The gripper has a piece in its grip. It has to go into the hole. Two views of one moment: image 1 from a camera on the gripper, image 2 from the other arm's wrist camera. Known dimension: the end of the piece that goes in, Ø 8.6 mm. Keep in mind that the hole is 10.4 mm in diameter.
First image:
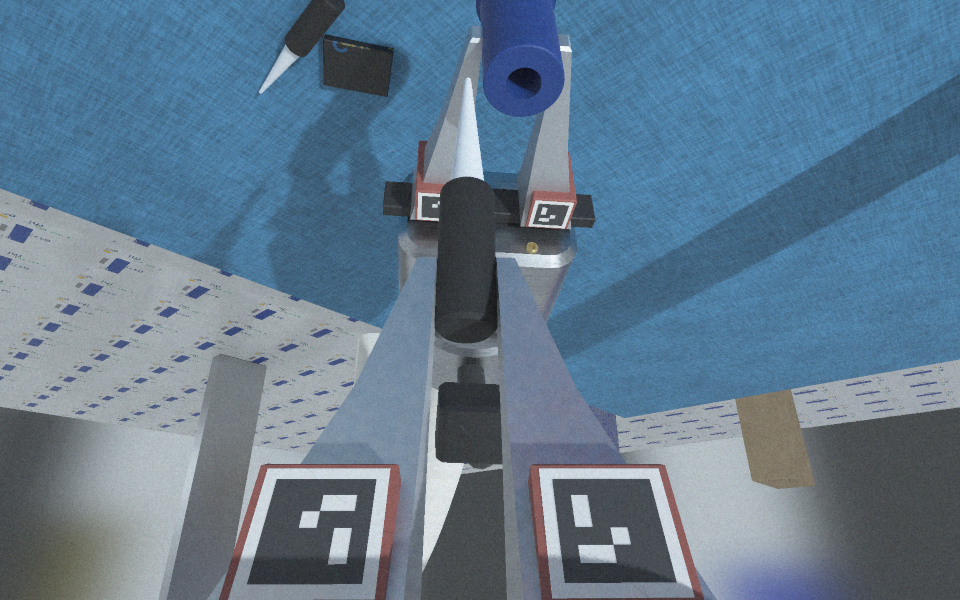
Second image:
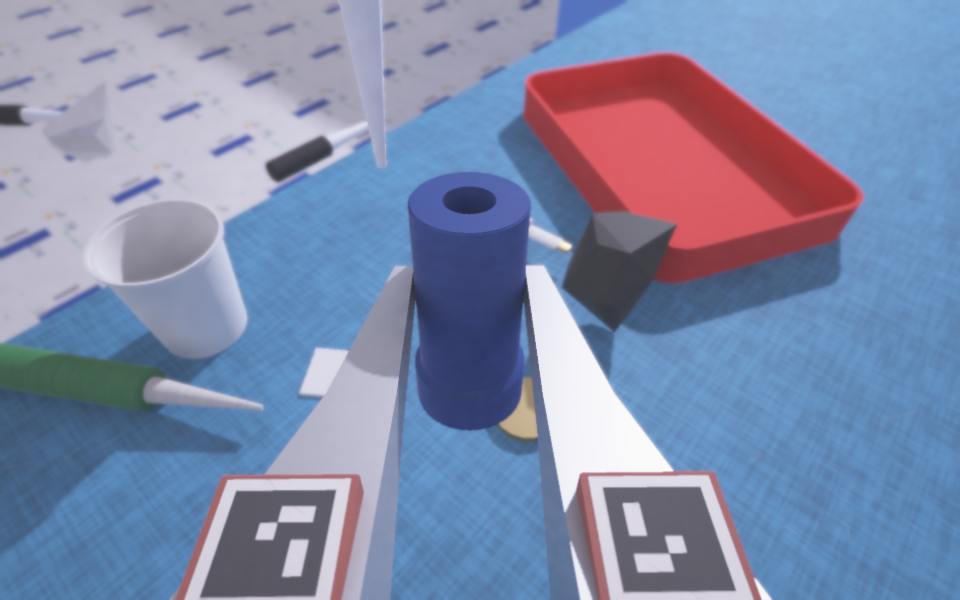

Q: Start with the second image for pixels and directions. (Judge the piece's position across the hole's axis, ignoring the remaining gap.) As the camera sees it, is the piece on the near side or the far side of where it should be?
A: the far side
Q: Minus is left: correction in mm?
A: 16.0 mm
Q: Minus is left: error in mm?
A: -16.0 mm
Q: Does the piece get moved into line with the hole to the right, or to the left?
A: right
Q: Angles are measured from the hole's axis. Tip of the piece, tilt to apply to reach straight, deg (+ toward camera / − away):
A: 2°
